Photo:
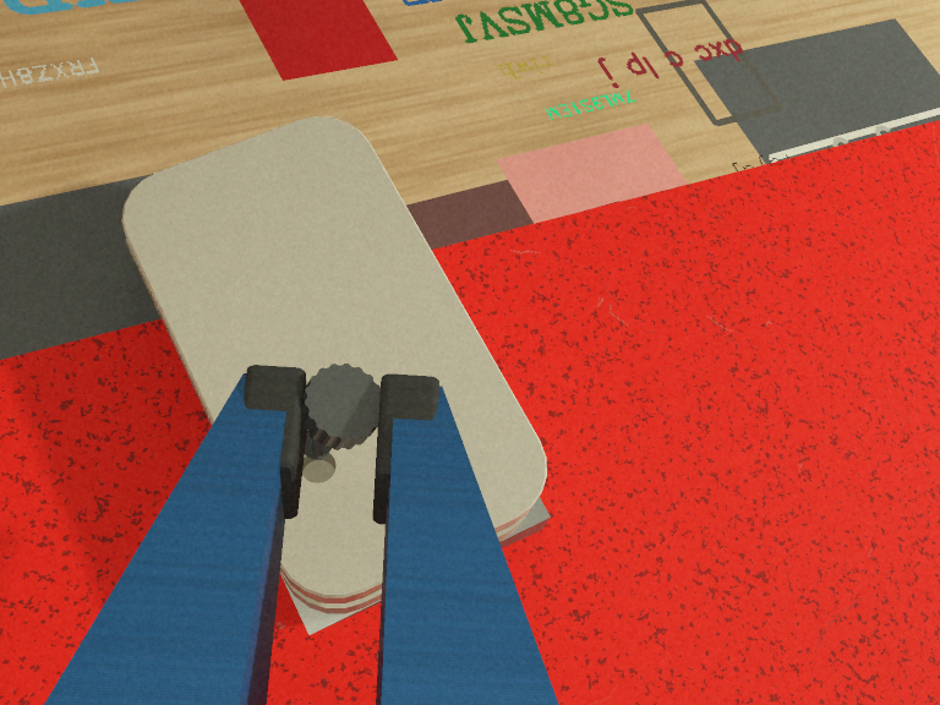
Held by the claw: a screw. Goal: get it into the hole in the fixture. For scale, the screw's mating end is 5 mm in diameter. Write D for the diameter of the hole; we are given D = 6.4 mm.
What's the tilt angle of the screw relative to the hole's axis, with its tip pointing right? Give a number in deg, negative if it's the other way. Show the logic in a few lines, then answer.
Tip at (315, 446)
20 mm back along its center line: (343, 403)
If it were straight, that would be at (309, 400)
The difference has a component of 33.2 px right
At about 6.87 px/mm, that's 33.2 / 6.87 = 4.8 mm
Its back end leans asin(4.8 / 20) = 14° that way, so its tip points left
Final answer: -14
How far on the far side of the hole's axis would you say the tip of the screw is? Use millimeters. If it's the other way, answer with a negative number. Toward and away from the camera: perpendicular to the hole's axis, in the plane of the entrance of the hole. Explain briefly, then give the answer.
Tip at (315, 446), hole at (317, 465)
Gap along the axis ≈ 10.5 mm
Pushed straight in, it lands at (317, 465)
Its miss has a component of 0.3 px to the far side
Scale that way ≈ 5.36 px/mm
Offset = 0.3 / 5.36 = 0.1 mm
Final answer: 0.1
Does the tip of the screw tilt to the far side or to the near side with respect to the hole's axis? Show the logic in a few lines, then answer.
Tip at (315, 446)
20 mm back along its center line: (343, 403)
If it were straight, that would be at (309, 400)
The difference has a component of 5.2 px to the near side
At about 6.36 px/mm, that's 5.2 / 6.36 = 0.8 mm
Its back end leans asin(0.8 / 20) = 2° that way, so its tip points to the far side
Final answer: Far side
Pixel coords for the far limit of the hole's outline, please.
(315, 449)
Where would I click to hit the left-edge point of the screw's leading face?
(301, 446)
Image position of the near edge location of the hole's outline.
(319, 482)
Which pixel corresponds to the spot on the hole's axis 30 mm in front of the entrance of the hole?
(310, 402)
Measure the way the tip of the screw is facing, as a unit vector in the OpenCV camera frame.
[-0.30, 0.29, 0.91]
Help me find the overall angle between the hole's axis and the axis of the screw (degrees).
14 deg
